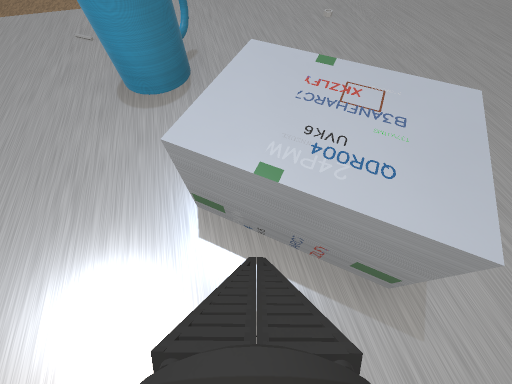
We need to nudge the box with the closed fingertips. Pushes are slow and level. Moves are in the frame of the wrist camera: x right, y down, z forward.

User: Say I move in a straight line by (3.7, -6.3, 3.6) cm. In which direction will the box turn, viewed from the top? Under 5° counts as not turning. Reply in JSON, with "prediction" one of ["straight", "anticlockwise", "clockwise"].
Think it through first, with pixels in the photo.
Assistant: The push goes from (256, 270) to (311, 158).
In the photo, it goes mostly up.
The center of mass is at (316, 157). Projected to the push's height, it's at (319, 149).
The push's line passes through the center of mass.
Pushing up, through the center of mass, slides it with almost no turn.
Answer: {"prediction": "straight"}

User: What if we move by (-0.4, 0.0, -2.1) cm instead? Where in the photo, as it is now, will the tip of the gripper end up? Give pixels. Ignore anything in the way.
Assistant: (246, 289)

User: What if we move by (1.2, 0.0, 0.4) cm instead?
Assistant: (278, 268)
